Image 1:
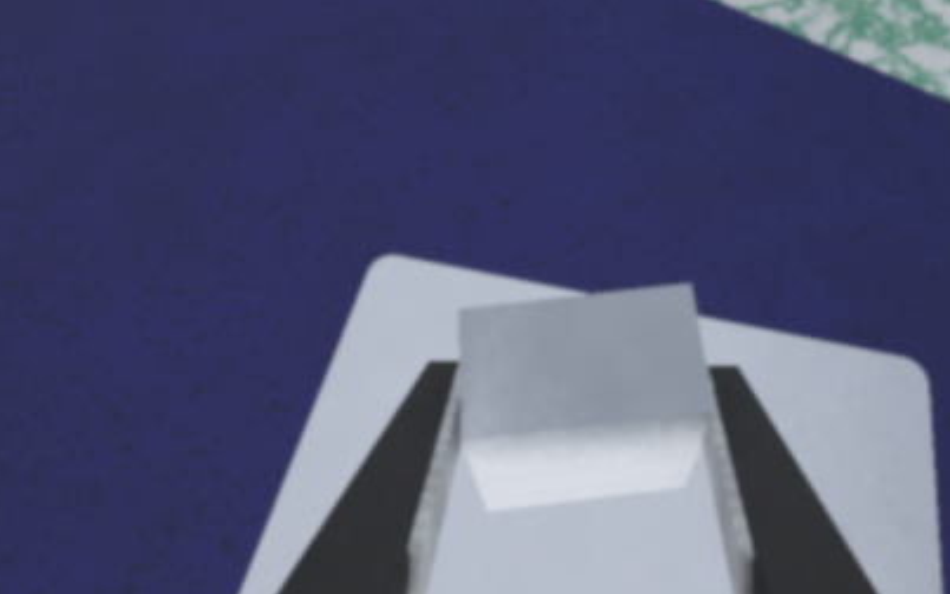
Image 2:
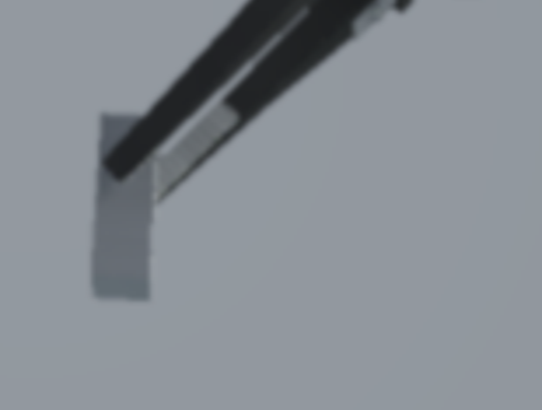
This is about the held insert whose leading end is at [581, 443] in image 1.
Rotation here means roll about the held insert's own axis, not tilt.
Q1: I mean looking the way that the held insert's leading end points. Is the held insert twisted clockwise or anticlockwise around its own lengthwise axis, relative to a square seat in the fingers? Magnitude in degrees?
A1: anticlockwise, 7°
